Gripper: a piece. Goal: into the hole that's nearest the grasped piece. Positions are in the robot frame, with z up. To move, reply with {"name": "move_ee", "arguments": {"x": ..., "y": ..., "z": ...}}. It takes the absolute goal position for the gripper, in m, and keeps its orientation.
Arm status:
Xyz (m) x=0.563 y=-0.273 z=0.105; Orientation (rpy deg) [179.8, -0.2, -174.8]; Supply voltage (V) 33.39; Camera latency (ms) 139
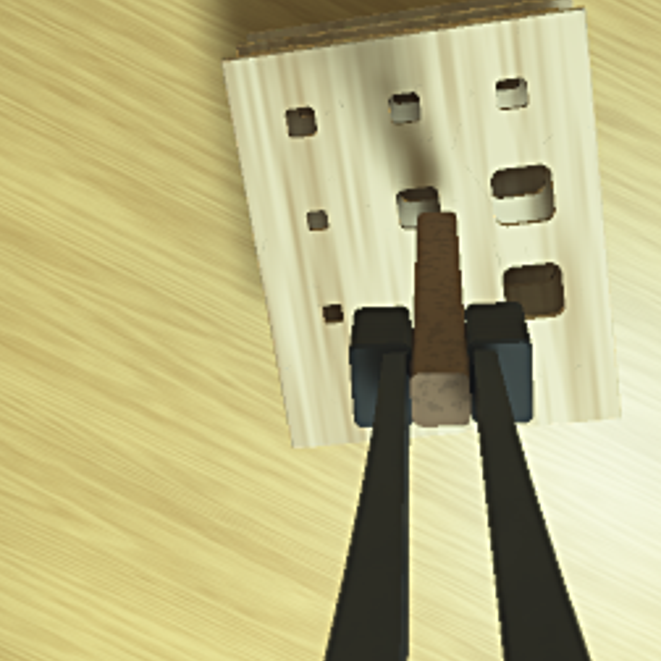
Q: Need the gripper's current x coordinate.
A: 0.563 m
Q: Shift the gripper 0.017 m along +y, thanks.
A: {"name": "move_ee", "arguments": {"x": 0.563, "y": -0.256, "z": 0.105}}
